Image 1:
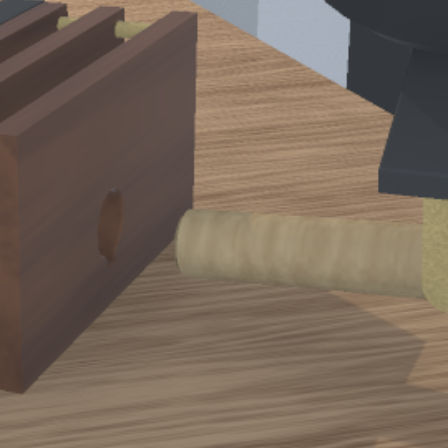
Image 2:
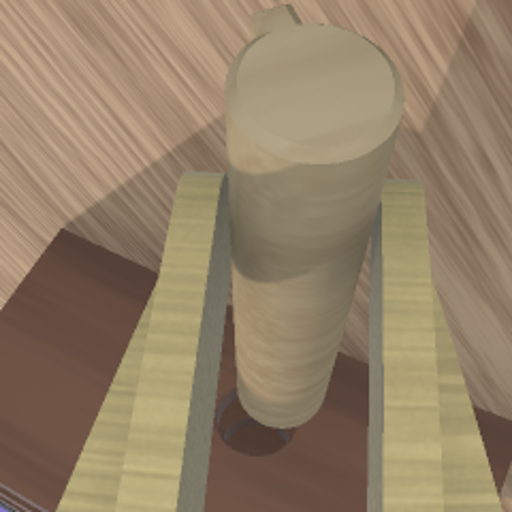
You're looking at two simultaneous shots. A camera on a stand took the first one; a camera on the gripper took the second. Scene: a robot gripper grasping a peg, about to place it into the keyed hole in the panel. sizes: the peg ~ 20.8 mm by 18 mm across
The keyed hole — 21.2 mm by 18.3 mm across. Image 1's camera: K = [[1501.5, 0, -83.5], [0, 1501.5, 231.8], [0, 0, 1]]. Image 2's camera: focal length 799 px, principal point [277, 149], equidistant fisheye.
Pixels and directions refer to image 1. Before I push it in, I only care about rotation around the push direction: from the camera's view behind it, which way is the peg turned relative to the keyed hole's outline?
Counterclockwise
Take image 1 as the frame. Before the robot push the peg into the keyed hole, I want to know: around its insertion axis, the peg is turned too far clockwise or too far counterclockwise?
Too far counterclockwise
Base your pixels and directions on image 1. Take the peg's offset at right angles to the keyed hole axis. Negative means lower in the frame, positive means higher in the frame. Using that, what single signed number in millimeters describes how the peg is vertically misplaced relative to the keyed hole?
-2 mm
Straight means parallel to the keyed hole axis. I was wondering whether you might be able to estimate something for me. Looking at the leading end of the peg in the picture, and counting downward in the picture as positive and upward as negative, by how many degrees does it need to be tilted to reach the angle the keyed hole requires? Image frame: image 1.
-3°
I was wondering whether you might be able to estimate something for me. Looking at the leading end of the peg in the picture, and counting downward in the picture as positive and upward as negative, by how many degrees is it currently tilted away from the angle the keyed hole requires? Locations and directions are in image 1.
+3°
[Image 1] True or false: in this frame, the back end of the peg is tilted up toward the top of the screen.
True
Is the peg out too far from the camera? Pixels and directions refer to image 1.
No
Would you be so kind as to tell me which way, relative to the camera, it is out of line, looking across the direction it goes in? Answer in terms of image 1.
Toward the camera
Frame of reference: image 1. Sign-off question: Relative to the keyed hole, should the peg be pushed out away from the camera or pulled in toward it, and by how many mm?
Out away from the camera, 5 mm
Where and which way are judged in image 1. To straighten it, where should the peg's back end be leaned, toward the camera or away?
It should be leaned away from the camera.
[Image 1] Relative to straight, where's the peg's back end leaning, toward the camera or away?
It's leaning toward the camera.
